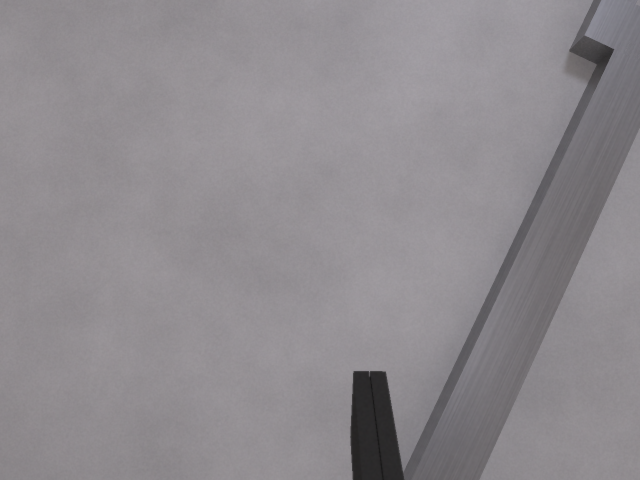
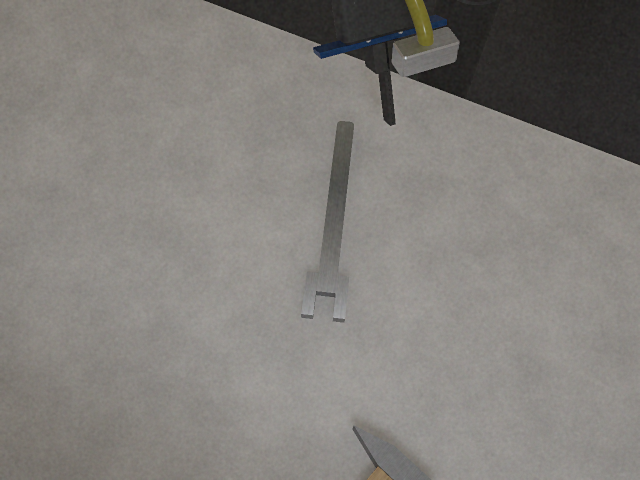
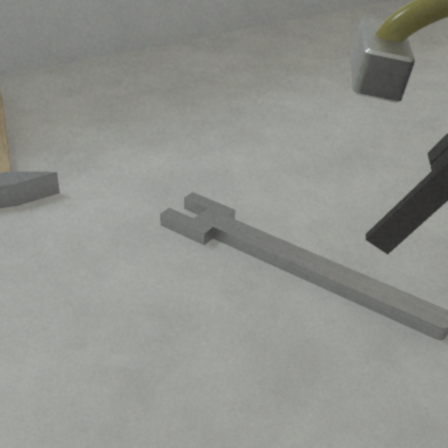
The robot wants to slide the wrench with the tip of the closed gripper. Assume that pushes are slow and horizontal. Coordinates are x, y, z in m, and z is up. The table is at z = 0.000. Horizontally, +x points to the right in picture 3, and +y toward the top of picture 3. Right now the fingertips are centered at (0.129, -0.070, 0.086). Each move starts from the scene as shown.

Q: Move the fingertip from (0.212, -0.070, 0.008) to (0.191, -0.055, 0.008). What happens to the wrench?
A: It slides along with almost no turn.

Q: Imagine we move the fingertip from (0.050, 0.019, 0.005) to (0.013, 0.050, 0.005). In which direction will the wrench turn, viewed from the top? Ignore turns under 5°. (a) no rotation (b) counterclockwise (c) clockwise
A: a

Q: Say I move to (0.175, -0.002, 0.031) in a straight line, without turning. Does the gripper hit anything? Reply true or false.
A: false

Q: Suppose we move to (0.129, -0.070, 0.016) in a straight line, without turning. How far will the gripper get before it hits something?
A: All the way

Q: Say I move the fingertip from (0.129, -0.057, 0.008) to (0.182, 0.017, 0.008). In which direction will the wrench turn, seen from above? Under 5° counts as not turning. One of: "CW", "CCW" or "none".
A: CCW

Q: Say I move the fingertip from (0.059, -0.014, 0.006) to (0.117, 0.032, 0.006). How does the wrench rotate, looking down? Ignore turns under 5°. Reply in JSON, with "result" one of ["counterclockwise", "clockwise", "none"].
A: {"result": "counterclockwise"}

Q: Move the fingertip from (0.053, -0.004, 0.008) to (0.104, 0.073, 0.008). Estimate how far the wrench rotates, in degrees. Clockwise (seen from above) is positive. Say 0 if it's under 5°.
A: 26

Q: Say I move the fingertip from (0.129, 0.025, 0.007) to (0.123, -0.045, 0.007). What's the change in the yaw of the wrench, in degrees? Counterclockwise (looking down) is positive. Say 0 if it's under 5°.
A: -19

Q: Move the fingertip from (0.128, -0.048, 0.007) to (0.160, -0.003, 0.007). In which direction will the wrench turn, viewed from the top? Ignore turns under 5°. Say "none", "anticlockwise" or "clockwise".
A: anticlockwise

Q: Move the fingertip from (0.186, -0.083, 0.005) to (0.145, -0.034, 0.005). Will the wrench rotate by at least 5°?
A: No

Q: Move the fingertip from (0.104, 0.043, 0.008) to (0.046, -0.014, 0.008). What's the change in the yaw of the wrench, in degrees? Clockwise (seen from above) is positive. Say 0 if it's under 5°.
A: -23

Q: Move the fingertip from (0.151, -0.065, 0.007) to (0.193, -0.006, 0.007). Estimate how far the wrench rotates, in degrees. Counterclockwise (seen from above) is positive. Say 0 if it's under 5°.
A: 20

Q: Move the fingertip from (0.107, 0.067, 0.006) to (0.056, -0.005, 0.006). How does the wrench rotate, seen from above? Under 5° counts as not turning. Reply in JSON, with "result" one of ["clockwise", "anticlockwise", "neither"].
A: {"result": "anticlockwise"}
